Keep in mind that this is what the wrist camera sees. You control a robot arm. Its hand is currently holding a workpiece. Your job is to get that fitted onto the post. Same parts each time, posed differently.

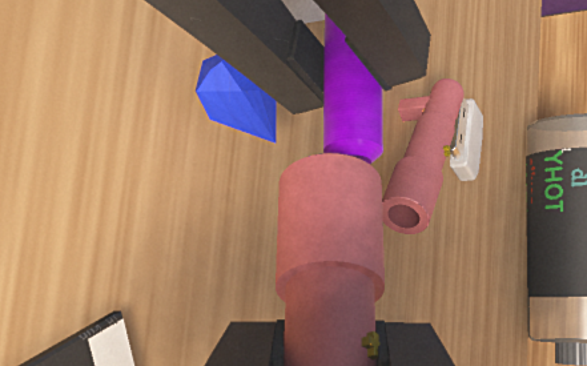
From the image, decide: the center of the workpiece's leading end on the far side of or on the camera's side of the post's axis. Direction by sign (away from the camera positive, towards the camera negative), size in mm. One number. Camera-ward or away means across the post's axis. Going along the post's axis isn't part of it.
-1.1
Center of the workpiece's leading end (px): [330, 183]

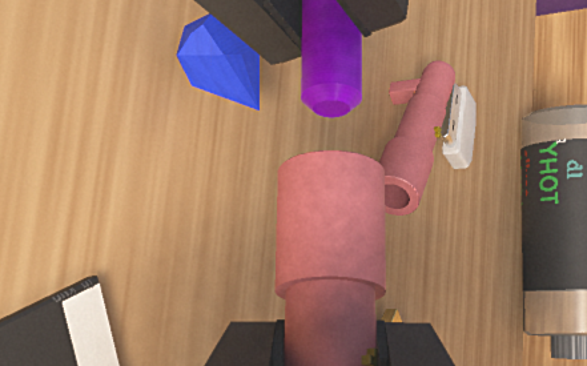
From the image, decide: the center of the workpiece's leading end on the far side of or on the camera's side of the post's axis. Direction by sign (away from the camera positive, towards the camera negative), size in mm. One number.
0.0
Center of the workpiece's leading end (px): [331, 171]

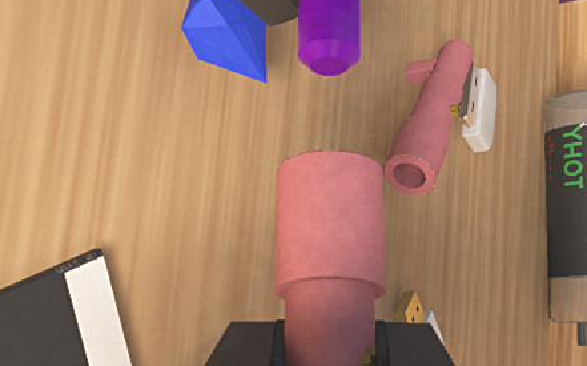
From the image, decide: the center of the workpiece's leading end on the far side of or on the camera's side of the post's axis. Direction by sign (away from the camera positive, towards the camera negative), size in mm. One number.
5.1
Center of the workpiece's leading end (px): [329, 171]

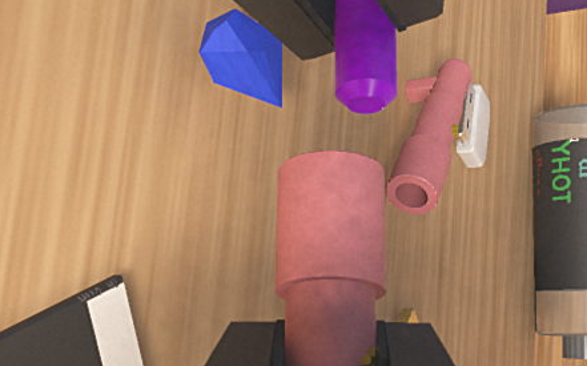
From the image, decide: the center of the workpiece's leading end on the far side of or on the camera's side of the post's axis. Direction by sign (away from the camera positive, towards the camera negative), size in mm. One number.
2.2
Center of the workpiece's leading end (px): [331, 171]

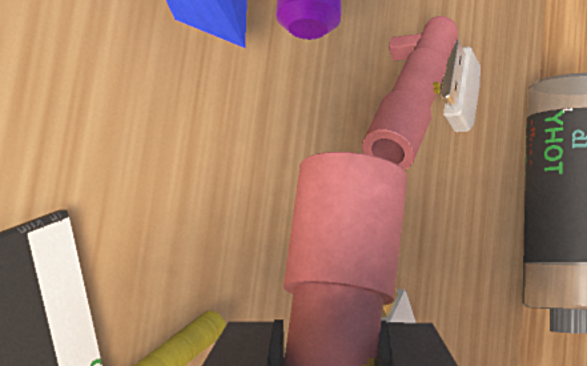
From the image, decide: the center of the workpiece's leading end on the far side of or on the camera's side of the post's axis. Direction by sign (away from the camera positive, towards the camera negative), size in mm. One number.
8.7
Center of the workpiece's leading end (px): [353, 170]

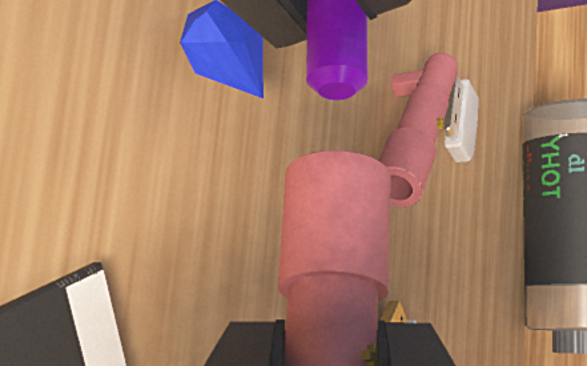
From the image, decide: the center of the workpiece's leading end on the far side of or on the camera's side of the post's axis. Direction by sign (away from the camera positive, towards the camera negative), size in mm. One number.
3.1
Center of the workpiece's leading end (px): [337, 174]

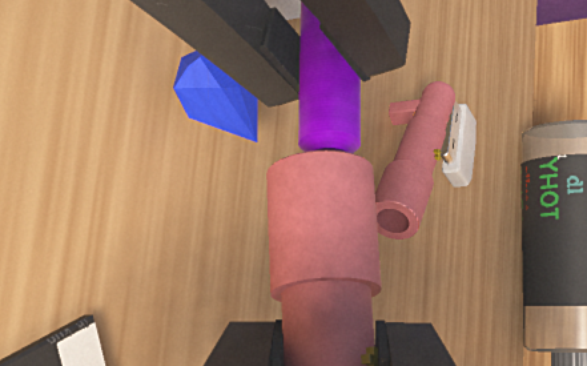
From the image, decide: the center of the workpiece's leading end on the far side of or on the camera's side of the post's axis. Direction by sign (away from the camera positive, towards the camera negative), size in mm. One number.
-0.4
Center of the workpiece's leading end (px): [319, 171]

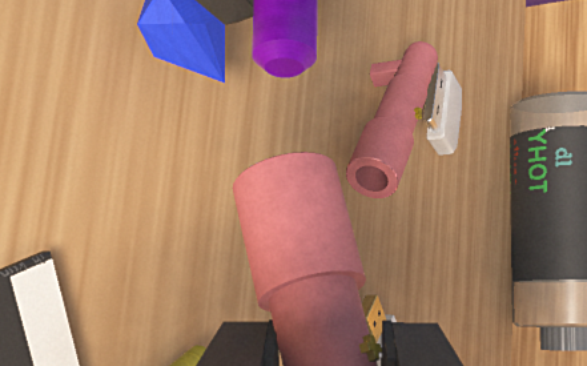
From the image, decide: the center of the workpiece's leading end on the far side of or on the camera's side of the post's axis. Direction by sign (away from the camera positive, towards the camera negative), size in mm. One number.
10.3
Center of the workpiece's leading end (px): [284, 177]
